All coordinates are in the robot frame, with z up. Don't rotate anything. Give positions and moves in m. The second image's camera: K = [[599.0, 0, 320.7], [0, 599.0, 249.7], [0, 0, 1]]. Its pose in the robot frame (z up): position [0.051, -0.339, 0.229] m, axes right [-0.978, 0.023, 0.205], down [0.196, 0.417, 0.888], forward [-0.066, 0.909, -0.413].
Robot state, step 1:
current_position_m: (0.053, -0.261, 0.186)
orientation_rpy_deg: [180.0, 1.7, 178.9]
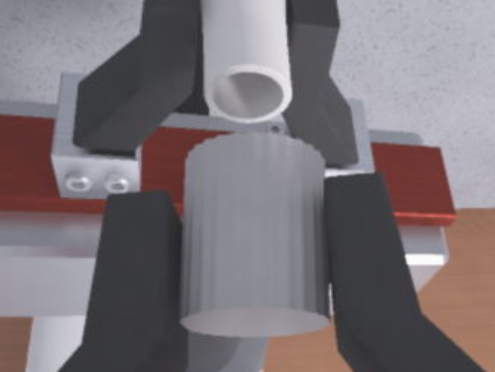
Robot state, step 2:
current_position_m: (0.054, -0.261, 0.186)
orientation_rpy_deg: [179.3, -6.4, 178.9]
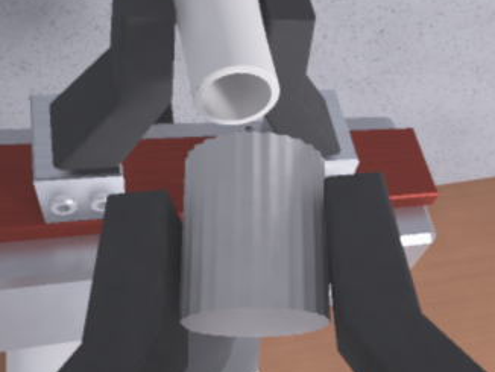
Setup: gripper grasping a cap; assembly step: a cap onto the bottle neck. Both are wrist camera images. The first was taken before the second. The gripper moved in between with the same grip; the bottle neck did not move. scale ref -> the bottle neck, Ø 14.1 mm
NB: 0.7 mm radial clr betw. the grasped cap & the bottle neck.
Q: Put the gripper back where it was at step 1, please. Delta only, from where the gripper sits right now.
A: (-0.001, 0.000, 0.000)

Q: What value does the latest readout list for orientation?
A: [179.3, -6.4, 178.9]

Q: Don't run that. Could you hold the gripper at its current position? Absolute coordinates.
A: (0.054, -0.261, 0.186)
